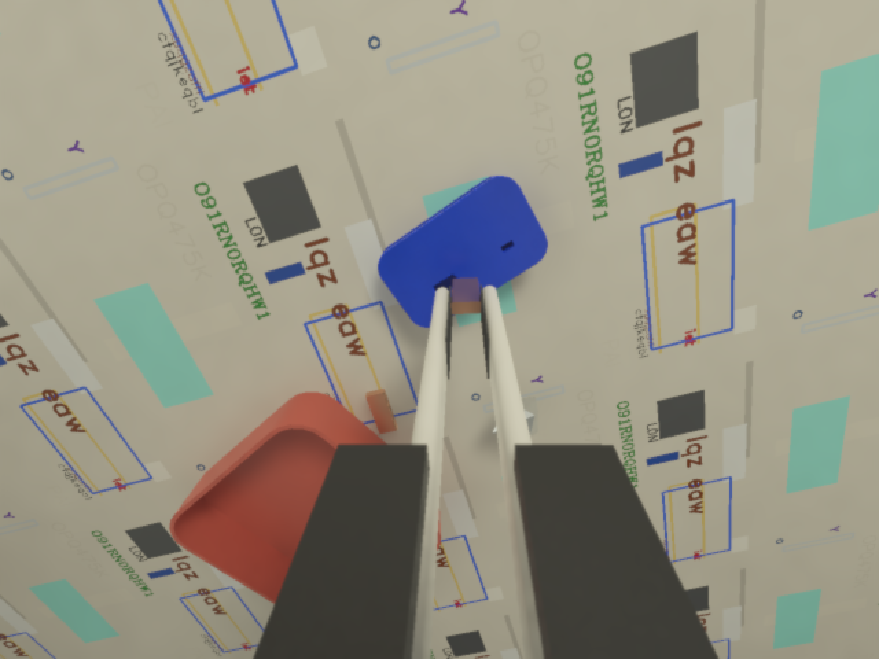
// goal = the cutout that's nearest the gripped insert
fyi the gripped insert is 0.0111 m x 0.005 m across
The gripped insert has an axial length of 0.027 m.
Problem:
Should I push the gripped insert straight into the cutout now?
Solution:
Not yet. Swing the gripped insert's back end 6.6 degrees right and 2.8 degrees towards the camera, pivoting on its tip. Twist it 29.6 degrees counterclockwise, as seen from its back end. Move the gripped insert 8.7 mm left and 2.2 mm away from the camera. Then push it straight in.

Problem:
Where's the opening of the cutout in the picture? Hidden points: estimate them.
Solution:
(446, 285)

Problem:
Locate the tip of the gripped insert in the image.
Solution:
(465, 283)

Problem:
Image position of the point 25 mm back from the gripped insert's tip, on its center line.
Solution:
(466, 305)

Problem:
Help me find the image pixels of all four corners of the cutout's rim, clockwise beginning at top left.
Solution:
(432, 287), (453, 273), (460, 284), (439, 297)

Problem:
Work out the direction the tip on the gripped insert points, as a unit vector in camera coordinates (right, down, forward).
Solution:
[0.08, -0.45, 0.89]

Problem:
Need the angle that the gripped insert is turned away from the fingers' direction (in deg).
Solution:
0.0 degrees

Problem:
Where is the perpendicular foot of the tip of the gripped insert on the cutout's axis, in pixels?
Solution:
(448, 293)

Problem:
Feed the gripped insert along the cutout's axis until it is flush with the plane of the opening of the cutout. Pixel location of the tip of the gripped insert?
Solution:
(462, 276)
